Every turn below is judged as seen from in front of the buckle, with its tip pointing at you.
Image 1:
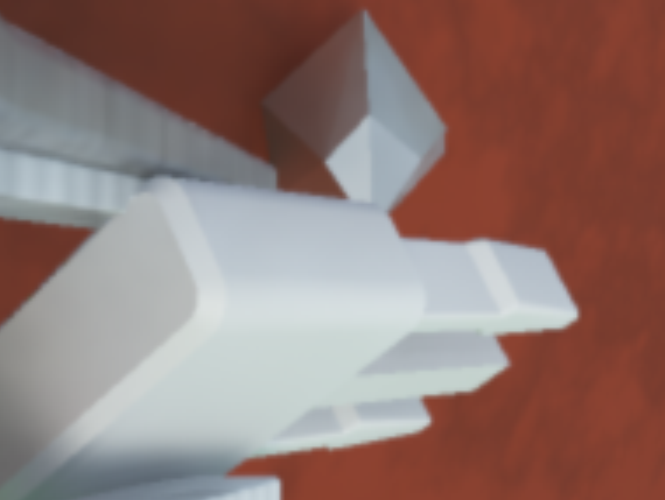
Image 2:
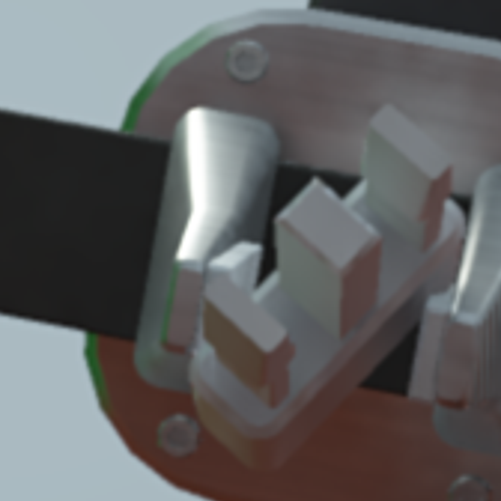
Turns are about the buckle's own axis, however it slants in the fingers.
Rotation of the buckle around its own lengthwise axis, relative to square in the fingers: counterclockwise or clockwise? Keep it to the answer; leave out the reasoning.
Clockwise

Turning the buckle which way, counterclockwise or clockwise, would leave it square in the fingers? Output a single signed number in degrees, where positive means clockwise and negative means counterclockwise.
-32
